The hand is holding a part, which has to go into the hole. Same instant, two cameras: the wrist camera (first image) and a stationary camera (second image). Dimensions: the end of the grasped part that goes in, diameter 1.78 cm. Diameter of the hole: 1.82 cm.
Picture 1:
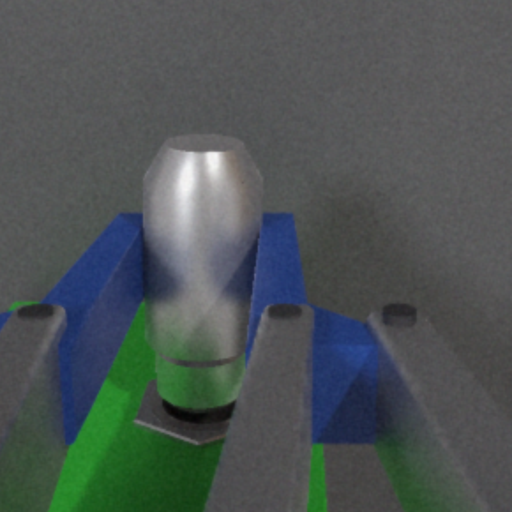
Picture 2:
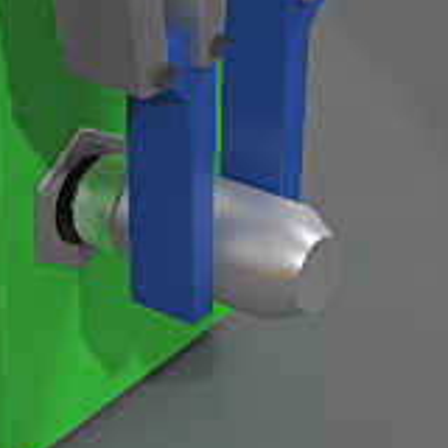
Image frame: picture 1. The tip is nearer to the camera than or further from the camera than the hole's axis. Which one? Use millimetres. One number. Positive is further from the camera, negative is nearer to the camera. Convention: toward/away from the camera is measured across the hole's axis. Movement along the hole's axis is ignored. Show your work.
Picture 1: tip at [201, 395], hole at [206, 399]
Picture 2: tip at [92, 195], hole at [83, 199]
Let g be the gap along the axis, d the offset away from picture 1's camera, and s the offset to the right in picture 1
s ≈ -1.1 mm
In picture 1 it looks 0.8 mm out along the axis: 0.87 g + 0.5 d = 0.8
In picture 2 it looks -1.4 mm across the axis (down is positive): 0.75 d + 0.66 s = -1.4
Solving: g = 1.4 mm, d = -0.9 mm
=> -0.9
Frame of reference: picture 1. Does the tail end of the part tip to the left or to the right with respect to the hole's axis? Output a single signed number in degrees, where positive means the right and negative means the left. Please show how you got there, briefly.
Tip at [201, 395]
50 mm back along its center line: [203, 157]
If it were straight, that would be at [197, 155]
The difference has a component of 6.1 px to the right
At about 5.4 px/mm, that's 6.1 / 5.4 = 1.1 mm
Its tail end leans asin(1.1 / 50) = 1° that way, so its tip points to the left
=> 1
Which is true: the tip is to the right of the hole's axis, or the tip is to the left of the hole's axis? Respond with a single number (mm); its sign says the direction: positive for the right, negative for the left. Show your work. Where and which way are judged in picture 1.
Tip at [201, 395], hole at [206, 399]
Gap along the axis ≈ 1.5 mm
Pushed straight in, it lands at [201, 402]
Its miss has a component of 5.3 px to the left
Scale that way ≈ 4.94 px/mm
Offset = 5.3 / 4.94 = 1.1 mm
=> -1.1
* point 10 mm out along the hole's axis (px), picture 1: [206, 355]
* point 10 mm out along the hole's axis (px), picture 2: [124, 214]
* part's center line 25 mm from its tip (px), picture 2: [195, 231]
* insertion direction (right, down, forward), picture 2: [-0.78, -0.23, 0.58]
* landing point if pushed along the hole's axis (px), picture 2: [86, 192]
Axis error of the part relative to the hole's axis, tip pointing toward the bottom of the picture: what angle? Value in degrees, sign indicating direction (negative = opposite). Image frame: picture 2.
0
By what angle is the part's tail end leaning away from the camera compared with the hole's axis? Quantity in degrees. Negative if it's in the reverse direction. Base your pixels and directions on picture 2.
-2
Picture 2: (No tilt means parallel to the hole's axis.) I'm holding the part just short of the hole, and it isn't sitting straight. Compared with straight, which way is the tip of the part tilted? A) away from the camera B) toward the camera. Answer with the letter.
A
